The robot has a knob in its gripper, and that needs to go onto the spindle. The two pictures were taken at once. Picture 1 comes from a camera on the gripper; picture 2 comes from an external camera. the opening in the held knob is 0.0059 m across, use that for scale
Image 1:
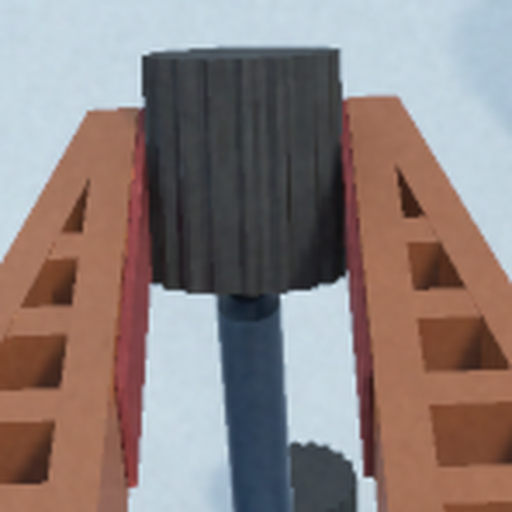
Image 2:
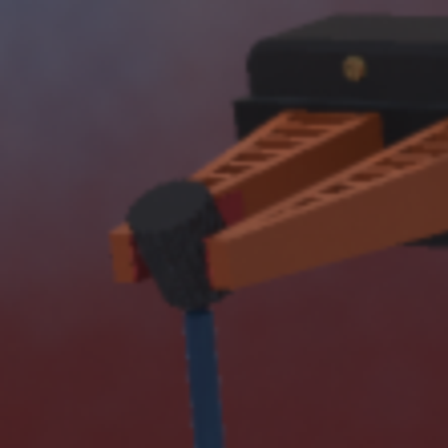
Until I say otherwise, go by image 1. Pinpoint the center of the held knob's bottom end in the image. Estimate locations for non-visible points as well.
[247, 276]

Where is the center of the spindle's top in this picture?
[247, 290]

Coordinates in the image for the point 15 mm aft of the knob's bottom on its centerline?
[242, 95]

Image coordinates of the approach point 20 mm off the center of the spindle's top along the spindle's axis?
[234, 93]

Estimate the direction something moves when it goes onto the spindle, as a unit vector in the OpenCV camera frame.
[0.06, 0.80, 0.59]

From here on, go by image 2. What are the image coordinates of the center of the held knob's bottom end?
[204, 282]

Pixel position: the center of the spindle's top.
[197, 306]

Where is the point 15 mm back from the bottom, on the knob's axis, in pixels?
[174, 220]

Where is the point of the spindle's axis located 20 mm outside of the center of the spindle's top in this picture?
[188, 201]

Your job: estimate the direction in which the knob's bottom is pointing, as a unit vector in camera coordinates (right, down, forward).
[0.22, 0.74, 0.64]

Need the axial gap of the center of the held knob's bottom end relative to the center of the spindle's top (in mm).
4.0 mm

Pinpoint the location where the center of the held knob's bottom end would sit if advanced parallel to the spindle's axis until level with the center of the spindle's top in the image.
[206, 303]

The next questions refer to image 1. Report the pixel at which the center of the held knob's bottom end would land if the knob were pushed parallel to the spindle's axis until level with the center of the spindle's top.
[250, 314]

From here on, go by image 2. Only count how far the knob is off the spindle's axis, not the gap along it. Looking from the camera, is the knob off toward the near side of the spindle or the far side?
Far side

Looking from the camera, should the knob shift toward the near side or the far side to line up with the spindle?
Near side

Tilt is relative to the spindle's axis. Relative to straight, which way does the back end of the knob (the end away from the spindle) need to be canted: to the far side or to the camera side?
Far side

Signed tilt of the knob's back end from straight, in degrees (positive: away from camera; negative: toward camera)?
-23.1°

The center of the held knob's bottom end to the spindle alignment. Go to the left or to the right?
Left

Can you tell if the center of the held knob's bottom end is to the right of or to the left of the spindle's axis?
Right

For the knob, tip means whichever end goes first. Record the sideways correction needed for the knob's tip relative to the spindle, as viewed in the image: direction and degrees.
Left, 17.0°

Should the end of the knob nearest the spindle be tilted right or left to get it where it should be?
left

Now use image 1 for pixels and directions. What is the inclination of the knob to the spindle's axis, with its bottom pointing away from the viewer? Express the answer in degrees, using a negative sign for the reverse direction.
-28.3

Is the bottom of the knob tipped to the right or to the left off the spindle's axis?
Left

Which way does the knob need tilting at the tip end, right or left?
Right
